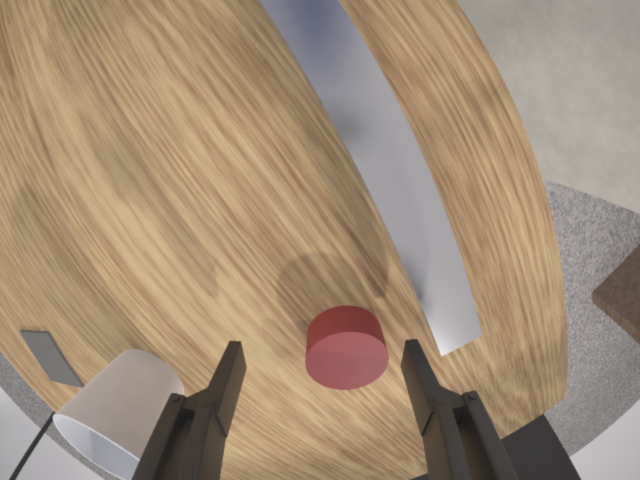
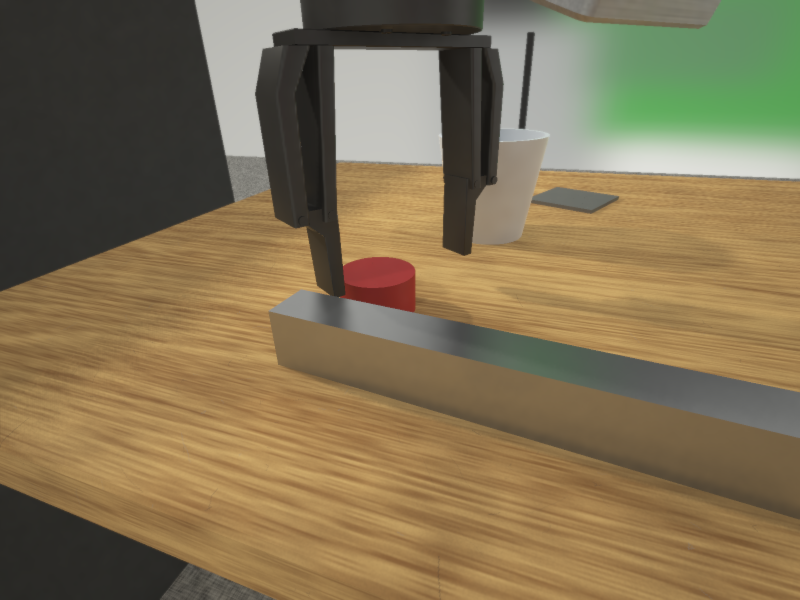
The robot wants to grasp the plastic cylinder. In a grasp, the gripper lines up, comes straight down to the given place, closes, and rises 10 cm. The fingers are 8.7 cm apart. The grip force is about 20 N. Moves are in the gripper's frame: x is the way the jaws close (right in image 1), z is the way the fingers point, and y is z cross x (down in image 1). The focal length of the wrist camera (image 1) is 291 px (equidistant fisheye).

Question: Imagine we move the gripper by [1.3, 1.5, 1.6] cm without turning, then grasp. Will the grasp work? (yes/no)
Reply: yes
